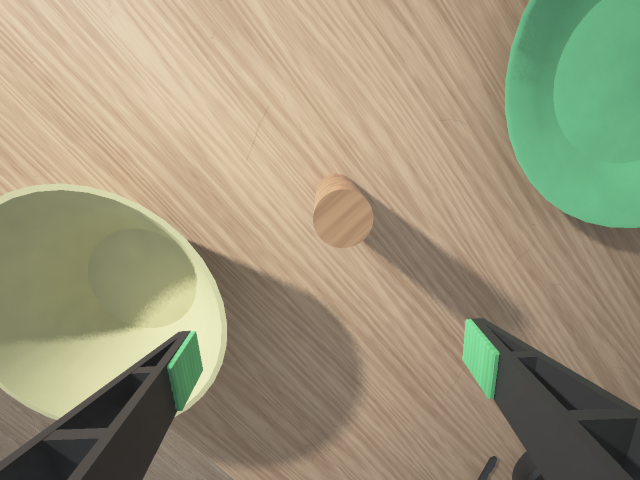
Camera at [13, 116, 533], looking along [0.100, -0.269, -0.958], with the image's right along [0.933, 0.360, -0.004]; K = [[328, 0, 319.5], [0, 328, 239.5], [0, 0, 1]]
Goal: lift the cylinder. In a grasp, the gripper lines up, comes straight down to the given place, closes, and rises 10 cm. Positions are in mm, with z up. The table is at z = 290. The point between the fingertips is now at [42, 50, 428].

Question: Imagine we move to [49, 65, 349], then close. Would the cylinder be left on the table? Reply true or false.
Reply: true

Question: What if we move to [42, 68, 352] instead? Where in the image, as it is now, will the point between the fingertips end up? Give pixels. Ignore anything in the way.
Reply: [338, 241]

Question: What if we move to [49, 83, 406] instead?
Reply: [374, 253]
